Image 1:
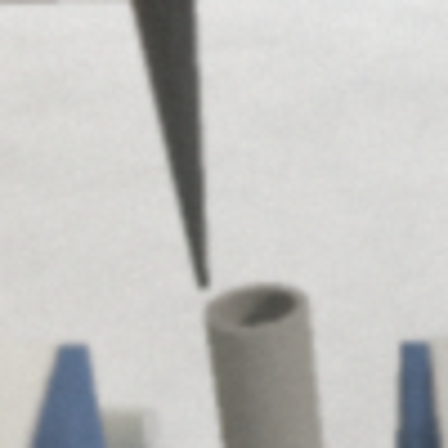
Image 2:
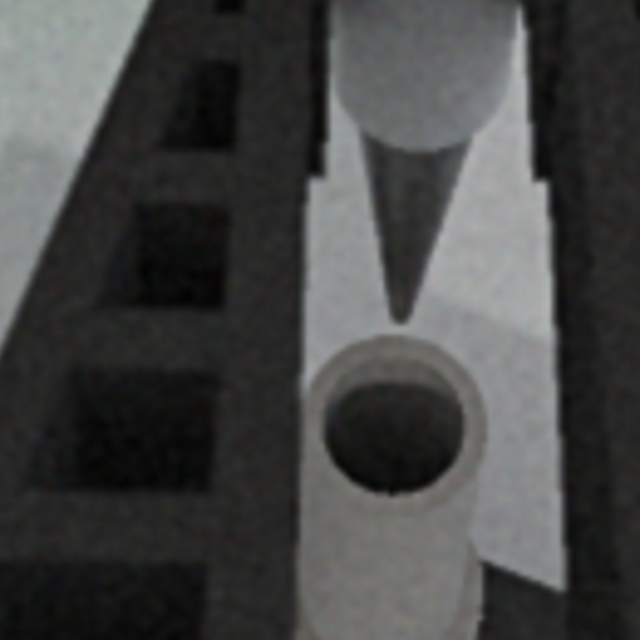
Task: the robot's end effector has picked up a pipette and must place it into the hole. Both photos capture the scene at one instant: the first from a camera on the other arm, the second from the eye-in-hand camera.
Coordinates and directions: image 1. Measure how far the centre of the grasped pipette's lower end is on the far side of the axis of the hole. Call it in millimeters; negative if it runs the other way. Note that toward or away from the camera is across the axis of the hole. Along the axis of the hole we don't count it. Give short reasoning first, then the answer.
Image 1: tip at (203, 287), hole at (256, 306)
Image 2: tip at (400, 313), hole at (393, 425)
Let g be the gap along the axis, d the offset away from image 1's camera, and s the offset to the right in image 1
s ≈ -6.7 mm
In image 1 it looks 3.5 mm out along the axis: 0.89 g + 0.45 d + 0.01 s = 3.5
In image 2 it looks -0.2 mm across the axis (right is positive): 0.79 d + 0.61 s = -0.2
Solving: g = 1.5 mm, d = 4.9 mm
So: 4.9

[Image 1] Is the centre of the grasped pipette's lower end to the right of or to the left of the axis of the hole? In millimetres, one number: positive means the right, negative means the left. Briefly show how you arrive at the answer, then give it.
Tip at (203, 287), hole at (256, 306)
Gap along the axis ≈ 1.5 mm
Pushed straight in, it lands at (204, 297)
Its miss has a component of 50.0 px to the left
Scale that way ≈ 7.49 px/mm
Offset = 50.0 / 7.49 = 6.7 mm
So: -6.7
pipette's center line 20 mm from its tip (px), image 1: (184, 148)
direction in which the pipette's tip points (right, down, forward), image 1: [0.08, 0.93, 0.36]
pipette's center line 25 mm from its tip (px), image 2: (410, 188)
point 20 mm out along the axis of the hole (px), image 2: (400, 335)
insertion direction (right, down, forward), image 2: [-0.02, 0.50, 0.87]
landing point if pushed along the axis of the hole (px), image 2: (400, 320)

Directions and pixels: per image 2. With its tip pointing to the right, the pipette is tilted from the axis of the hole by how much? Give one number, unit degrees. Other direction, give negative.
0
